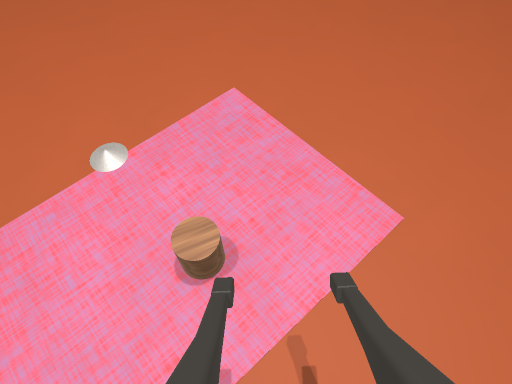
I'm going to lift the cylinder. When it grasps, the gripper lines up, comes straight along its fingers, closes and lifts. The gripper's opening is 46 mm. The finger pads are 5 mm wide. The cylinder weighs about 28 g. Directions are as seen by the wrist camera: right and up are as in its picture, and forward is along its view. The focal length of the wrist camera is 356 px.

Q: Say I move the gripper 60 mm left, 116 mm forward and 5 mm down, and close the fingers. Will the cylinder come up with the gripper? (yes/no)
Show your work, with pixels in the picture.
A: Open fingertips: (169, 253) and (226, 251)
Their height above the table: 26 mm
Way in: clear.
The fingers overlap it by 20 mm from their tips.
Width at the pads: 37 mm
Once gripped, the pads press on it about 10° from head-on.
Weight: about 28 g
Center of mass: (199, 248)
The pads can hold that.
Answer: yes

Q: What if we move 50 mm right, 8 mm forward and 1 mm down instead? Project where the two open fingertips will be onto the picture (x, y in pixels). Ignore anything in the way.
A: (334, 282) and (425, 279)

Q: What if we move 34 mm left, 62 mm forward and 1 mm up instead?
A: (187, 258) and (257, 255)

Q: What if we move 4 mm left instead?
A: (225, 284) and (320, 280)

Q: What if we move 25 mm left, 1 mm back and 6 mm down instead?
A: (181, 297) and (277, 293)

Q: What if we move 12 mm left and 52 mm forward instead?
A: (220, 263) and (293, 259)

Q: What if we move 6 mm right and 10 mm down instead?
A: (246, 304) and (342, 300)

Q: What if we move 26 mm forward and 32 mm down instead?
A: (237, 329) and (320, 326)

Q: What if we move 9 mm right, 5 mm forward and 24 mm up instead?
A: (253, 233) and (346, 229)
